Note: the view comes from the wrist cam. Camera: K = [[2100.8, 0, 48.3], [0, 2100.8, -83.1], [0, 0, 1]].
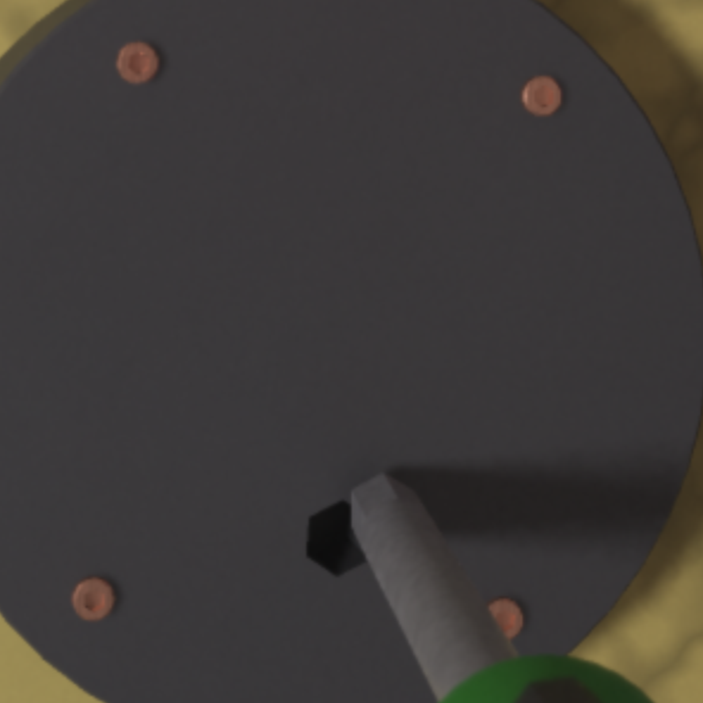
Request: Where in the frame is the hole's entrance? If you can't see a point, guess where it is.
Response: [339, 538]

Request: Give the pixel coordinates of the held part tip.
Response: [381, 507]

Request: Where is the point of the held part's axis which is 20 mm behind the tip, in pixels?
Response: [417, 569]

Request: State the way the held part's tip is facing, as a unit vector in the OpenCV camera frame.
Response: [0.00, 0.00, 1.00]

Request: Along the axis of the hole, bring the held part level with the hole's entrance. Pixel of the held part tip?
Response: [375, 501]

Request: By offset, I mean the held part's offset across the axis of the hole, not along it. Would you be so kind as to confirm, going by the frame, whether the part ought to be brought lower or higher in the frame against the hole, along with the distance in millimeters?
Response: Lower, 3.5 mm

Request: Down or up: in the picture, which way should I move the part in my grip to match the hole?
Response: down

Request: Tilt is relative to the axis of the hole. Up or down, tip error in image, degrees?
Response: Up 2.0°

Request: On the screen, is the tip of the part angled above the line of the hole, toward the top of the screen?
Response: Yes

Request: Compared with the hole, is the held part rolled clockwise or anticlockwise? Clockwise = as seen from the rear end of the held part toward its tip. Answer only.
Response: anticlockwise

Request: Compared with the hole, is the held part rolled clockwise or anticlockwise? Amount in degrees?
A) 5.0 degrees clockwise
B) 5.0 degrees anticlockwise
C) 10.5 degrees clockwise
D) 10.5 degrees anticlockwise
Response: B

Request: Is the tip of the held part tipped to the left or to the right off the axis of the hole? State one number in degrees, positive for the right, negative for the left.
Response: 7.5

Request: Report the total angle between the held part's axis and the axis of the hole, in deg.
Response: 7.7
